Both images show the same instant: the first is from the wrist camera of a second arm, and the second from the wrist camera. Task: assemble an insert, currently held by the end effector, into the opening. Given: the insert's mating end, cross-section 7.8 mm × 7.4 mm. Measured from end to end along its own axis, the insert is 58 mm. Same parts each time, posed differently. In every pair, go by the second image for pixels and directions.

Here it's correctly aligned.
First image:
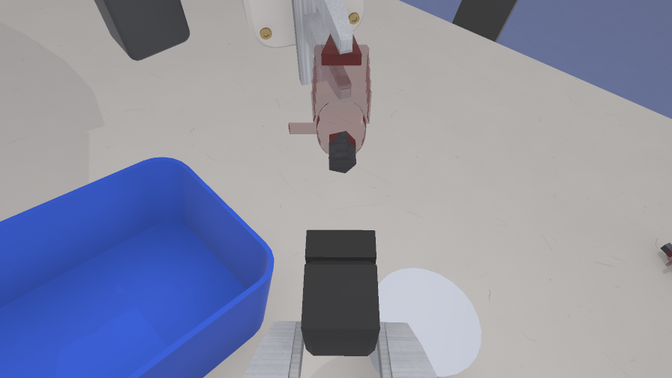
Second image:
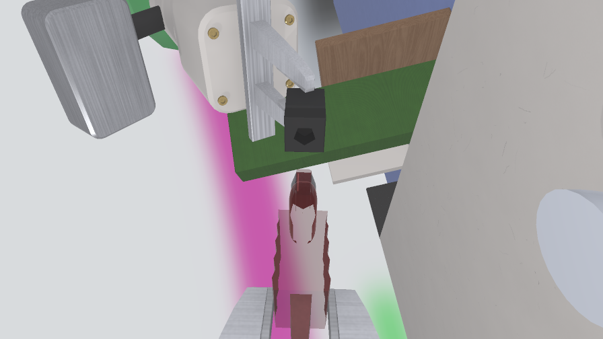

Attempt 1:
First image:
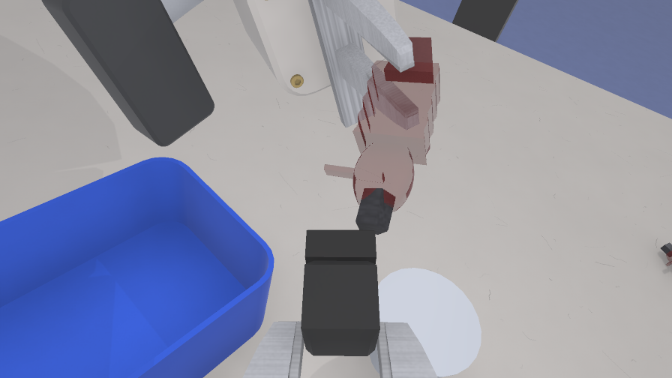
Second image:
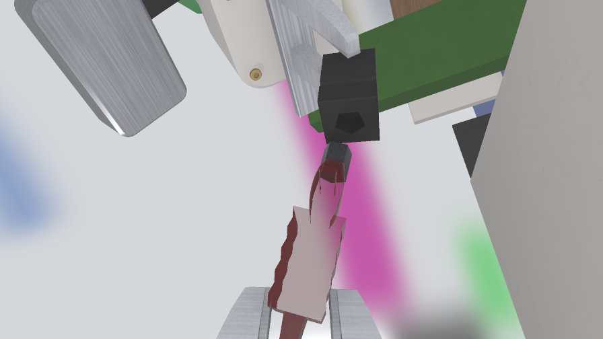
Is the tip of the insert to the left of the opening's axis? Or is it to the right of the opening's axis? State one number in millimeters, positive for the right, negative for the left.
-2.6
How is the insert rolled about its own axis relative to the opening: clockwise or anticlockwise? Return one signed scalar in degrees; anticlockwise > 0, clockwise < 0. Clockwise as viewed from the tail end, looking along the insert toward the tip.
-11
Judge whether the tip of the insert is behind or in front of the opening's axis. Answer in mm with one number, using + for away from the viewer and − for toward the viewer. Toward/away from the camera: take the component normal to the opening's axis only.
7.4
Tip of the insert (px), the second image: (338, 148)
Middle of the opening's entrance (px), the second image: (349, 122)
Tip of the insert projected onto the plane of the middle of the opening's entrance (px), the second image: (339, 142)

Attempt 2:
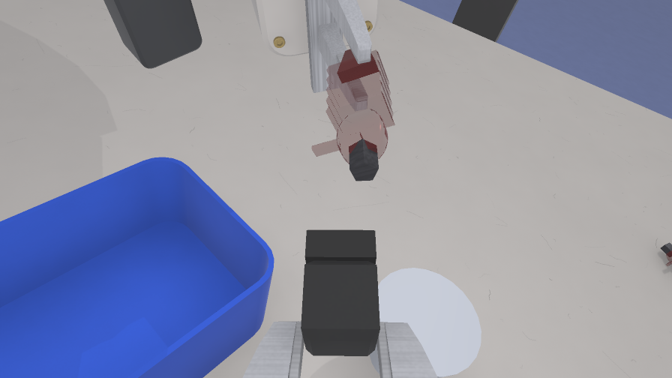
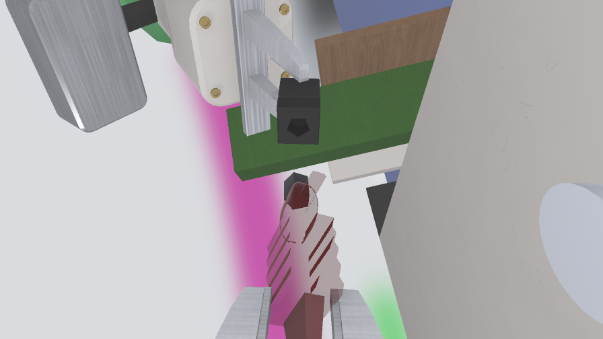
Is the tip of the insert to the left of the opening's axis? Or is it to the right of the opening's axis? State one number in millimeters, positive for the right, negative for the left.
0.3
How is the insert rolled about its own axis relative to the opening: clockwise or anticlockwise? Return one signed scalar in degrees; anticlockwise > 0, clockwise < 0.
-21
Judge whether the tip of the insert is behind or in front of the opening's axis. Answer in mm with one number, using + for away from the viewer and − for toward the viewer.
6.2
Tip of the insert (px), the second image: (296, 181)
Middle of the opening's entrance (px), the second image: (298, 127)
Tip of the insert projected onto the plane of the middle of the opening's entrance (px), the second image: (298, 141)

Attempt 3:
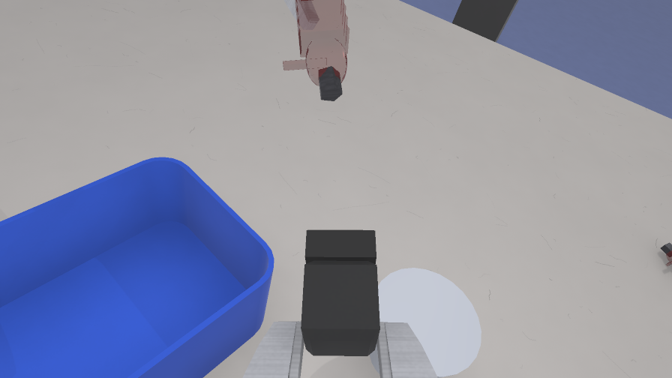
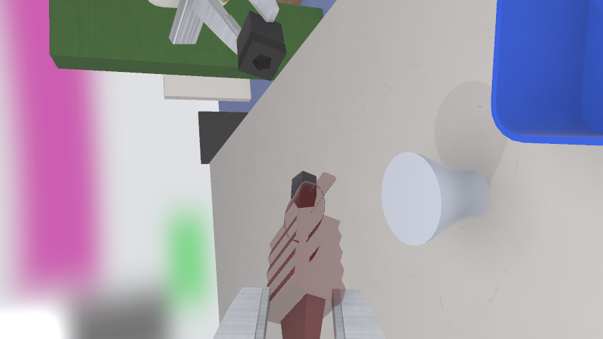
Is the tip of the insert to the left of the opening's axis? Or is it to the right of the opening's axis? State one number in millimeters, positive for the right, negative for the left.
8.8
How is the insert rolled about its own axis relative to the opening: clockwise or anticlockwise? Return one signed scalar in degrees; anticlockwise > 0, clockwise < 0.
1
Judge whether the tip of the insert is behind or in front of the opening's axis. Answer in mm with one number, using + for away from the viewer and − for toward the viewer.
1.3
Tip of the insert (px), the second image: (304, 179)
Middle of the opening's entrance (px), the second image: (262, 62)
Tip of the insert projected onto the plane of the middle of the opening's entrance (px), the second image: (283, 62)

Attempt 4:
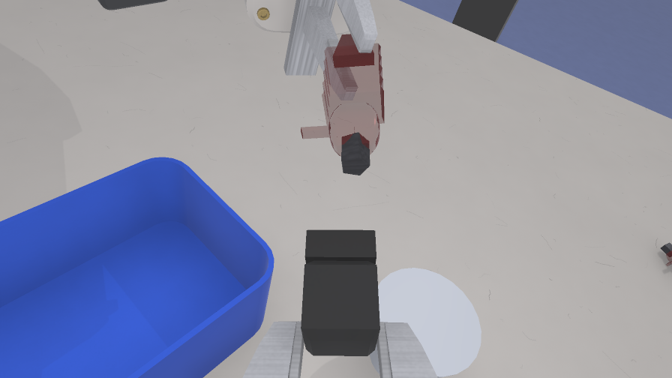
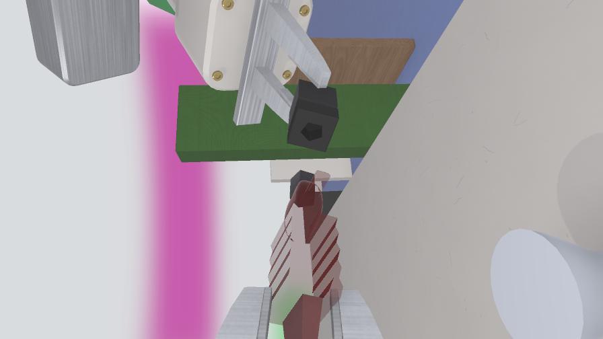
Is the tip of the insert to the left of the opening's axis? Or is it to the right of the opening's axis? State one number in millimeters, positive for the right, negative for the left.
-2.8
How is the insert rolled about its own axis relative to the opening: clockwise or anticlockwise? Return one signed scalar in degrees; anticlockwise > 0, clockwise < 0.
-5
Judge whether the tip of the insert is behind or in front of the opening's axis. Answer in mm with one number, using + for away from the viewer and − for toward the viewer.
3.0
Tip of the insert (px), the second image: (303, 178)
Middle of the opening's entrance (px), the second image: (312, 131)
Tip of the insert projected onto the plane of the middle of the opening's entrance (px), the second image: (304, 138)
